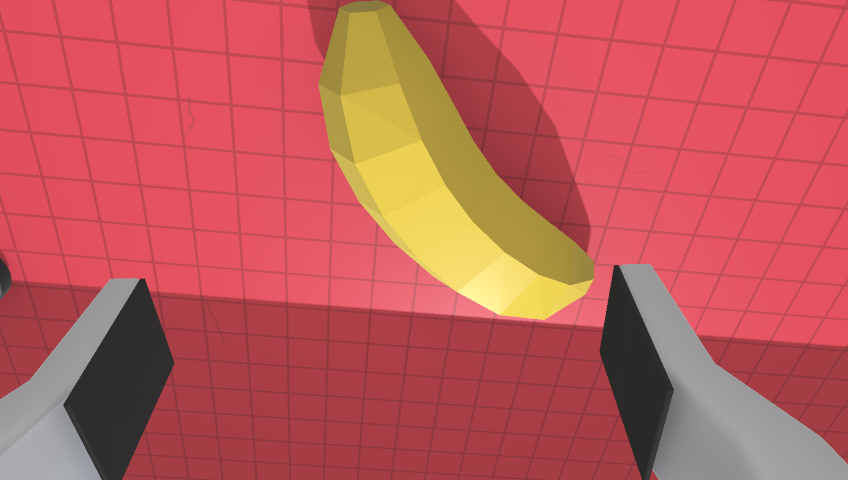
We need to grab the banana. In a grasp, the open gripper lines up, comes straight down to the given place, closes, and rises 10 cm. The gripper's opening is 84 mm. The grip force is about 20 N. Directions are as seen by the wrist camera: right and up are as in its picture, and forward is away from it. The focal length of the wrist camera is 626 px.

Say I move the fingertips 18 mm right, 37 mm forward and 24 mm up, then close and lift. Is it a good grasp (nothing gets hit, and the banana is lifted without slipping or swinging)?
Yes

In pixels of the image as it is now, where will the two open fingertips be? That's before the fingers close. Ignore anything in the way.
(295, 207) and (635, 196)

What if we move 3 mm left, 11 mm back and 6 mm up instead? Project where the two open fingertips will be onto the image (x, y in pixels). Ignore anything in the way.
(113, 298) and (606, 285)

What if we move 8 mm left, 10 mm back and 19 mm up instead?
(87, 218) and (573, 204)

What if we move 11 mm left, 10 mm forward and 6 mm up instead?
(128, 285) and (539, 273)
